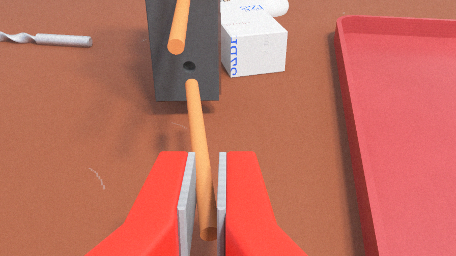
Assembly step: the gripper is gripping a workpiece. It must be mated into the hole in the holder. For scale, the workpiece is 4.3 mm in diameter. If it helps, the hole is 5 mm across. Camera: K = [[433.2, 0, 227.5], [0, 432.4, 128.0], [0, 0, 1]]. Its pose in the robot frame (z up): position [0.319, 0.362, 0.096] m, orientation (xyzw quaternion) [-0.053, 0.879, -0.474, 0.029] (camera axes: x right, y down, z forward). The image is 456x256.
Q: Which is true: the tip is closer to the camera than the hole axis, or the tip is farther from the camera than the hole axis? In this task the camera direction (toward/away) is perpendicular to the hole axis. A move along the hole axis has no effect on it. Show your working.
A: Tip at (191, 84), hole at (189, 67)
Gap along the axis ≈ 24.4 mm
Pushed straight in, it lands at (193, 54)
Its miss has a component of 13.0 px closer to the camera
Scale that way ≈ 2.41 px/mm
Offset = 13.0 / 2.41 = 5.4 mm
=> closer
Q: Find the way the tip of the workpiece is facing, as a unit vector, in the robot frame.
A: [0.25, -0.97, 0.02]
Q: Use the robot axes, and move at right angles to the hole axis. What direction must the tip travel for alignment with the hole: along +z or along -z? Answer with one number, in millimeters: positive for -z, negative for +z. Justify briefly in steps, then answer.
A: Move right ≈ -1.4 mm, along [-0.98, -0.15, -0.12]
Move farther from the camera ≈ 5.4 mm, along [0.12, 0.02, -0.99]
z: -1.4 × -0.12 + 5.4 × -0.99 = -5.2 mm
=> 5.2
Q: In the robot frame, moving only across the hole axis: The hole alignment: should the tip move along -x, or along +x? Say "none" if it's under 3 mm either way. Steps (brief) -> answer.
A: Move right ≈ -1.4 mm, along [-0.98, -0.15, -0.12]
Move farther from the camera ≈ 5.4 mm, along [0.12, 0.02, -0.99]
x: -1.4 × -0.98 + 5.4 × 0.12 = 2.0 mm
=> none
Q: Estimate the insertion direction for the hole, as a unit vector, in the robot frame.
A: [0.15, -0.99, 0.00]
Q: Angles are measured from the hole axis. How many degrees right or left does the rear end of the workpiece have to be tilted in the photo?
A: 5° left.
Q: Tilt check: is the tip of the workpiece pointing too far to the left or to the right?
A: left
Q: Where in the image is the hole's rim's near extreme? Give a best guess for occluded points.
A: (189, 61)
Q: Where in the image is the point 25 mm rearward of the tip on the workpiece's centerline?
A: (196, 126)
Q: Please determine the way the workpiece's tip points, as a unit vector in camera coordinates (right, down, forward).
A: [-0.13, -0.56, 0.82]
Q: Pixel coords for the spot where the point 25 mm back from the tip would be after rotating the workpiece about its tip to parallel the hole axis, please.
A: (188, 125)
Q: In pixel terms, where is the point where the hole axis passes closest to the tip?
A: (186, 98)
